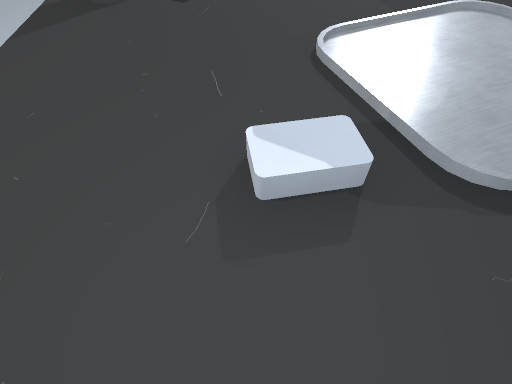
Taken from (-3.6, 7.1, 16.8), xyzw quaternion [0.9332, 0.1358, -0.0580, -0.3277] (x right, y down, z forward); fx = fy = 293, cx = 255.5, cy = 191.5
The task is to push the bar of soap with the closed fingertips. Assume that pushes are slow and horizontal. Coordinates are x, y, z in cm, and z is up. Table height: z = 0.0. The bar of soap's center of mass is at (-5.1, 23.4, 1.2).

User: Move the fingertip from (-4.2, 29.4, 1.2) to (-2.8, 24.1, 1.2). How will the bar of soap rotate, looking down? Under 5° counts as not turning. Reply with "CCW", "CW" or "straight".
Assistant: CW
